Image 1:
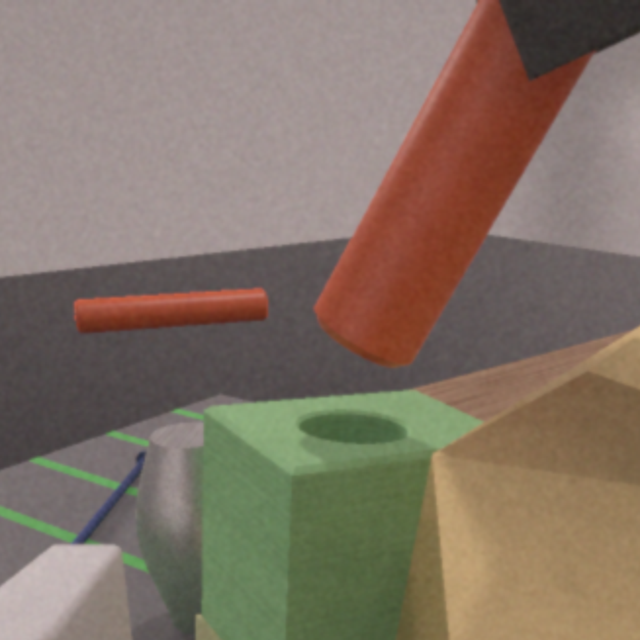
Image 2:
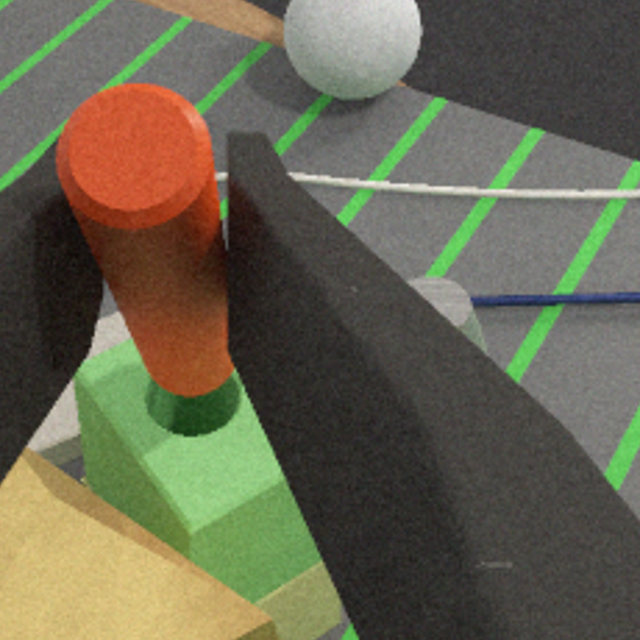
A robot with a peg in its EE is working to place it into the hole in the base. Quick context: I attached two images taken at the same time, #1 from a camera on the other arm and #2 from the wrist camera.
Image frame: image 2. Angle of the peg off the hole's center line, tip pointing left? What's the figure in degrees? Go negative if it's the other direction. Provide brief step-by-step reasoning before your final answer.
Tip at [191, 349]
50 mm back along its center line: [165, 261]
If it were straight, that would be at [183, 120]
The difference has a component of 22.0 px left
At about 7.65 px/mm, that's 22.0 / 7.65 = 2.9 mm
Its rear end leans asin(2.9 / 50) = 3° that way, so its tip points right
Answer: -3

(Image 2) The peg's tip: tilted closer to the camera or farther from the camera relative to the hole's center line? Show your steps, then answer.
If it were straight, the peg would be seen about 38° from end-on
It's seen about 13° from end-on
Its rear end leans 38 - 13 = 25° closer to the camera, so its tip points farther from the camera
Answer: Farther
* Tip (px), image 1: [359, 343]
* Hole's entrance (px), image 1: [353, 425]
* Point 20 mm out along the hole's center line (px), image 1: [362, 287]
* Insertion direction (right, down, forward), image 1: [-0.09, 0.94, 0.33]
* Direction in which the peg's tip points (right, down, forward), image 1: [-0.50, 0.81, 0.32]
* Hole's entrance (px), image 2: [192, 394]
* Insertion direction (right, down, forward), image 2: [0.01, 0.73, 0.69]
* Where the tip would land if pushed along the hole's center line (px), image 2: [192, 394]
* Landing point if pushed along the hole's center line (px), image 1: [353, 425]
